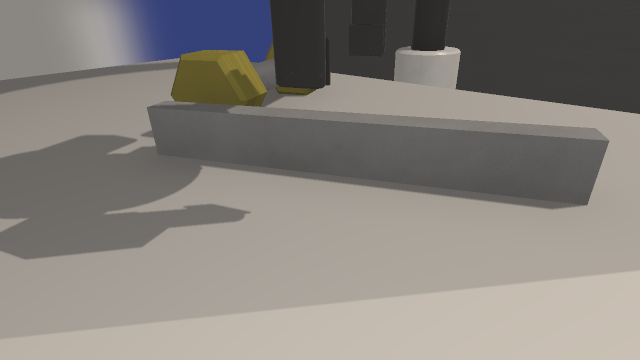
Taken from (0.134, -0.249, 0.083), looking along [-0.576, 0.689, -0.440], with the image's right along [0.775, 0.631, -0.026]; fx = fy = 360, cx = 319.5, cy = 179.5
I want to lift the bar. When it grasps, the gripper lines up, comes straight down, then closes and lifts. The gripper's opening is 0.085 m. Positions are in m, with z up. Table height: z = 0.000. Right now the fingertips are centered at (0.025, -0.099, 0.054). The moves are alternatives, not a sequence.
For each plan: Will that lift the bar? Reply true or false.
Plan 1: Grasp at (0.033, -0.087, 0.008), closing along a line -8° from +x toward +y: false
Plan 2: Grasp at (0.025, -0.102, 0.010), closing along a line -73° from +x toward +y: true
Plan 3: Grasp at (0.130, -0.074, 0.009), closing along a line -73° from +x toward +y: true
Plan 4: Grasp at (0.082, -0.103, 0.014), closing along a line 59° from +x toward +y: false
